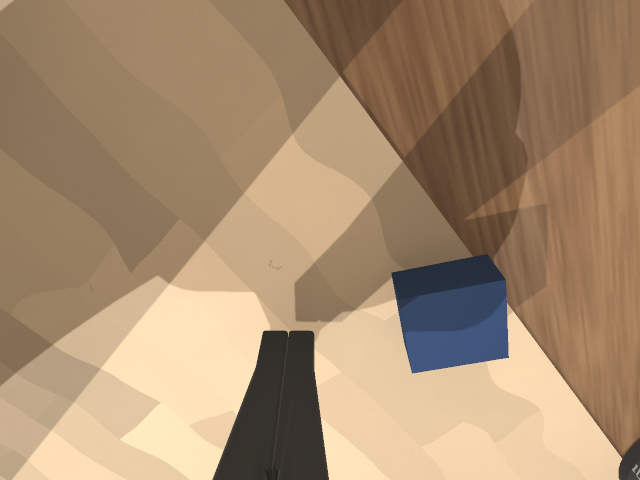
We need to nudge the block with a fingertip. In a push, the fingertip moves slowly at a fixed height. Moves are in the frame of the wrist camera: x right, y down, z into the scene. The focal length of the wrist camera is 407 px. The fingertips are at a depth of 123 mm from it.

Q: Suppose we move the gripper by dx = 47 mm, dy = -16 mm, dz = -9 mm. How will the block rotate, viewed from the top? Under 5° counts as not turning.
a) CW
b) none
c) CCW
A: a

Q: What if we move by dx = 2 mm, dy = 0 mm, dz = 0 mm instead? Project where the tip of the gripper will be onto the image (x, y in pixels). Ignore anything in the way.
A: [296, 349]

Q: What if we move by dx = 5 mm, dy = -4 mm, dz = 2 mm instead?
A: [307, 333]

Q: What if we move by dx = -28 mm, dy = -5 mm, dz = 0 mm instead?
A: [198, 331]

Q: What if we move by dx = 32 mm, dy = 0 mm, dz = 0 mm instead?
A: [396, 349]
